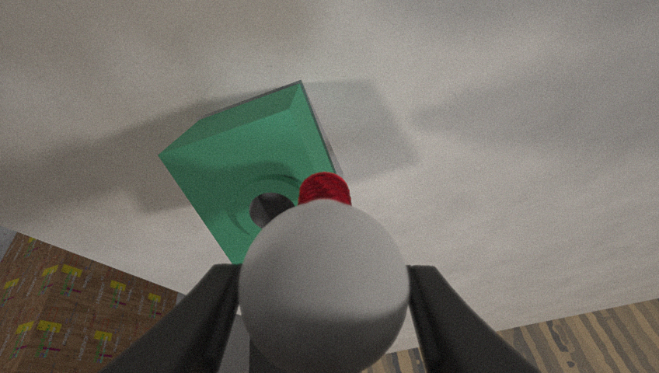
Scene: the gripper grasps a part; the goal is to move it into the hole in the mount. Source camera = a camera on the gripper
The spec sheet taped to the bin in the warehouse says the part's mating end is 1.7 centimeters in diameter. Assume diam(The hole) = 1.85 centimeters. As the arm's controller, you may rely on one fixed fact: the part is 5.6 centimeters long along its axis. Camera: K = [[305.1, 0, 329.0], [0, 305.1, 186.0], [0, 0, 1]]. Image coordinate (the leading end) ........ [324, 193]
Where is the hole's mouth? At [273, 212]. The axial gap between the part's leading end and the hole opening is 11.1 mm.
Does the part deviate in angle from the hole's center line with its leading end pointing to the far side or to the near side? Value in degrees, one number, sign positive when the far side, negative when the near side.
0

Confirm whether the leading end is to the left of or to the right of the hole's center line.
right

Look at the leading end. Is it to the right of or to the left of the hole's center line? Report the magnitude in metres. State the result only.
0.0168 m right

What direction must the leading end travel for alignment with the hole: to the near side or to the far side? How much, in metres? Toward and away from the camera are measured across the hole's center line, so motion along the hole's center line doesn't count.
0.0193 m to the far side

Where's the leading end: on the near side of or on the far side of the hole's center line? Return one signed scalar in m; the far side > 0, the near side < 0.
-0.0193
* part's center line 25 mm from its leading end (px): [324, 243]
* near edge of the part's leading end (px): [329, 172]
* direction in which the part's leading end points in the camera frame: [-0.01, -0.50, 0.86]
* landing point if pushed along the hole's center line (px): [325, 177]
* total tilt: 1°
